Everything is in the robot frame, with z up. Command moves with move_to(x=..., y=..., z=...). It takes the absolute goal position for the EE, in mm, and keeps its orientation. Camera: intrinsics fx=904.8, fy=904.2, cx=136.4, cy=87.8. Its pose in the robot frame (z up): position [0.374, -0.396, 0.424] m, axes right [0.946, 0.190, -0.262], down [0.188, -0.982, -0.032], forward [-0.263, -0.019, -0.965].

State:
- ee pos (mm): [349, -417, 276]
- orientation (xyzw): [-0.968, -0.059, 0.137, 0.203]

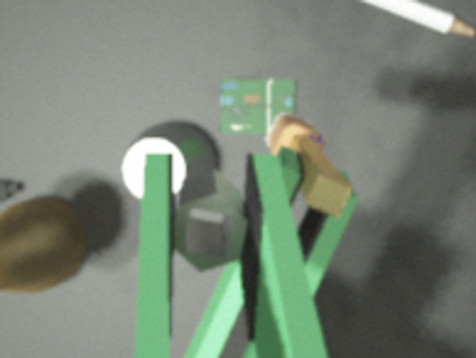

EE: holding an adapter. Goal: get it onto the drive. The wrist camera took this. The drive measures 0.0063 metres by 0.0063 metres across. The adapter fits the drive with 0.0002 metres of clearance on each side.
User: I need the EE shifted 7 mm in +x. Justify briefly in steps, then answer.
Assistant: Now at [349, -417, 276]
Move by [7, 0, 0]
x: 349 + 7 = 356
y: -417 + 0 = -417
z: 276 + 0 = 276
Answer: move_to(x=356, y=-417, z=276)
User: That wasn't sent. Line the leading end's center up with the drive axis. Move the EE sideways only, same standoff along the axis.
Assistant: move_to(x=370, y=-412, z=273)
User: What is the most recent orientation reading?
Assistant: [-0.968, -0.059, 0.137, 0.203]
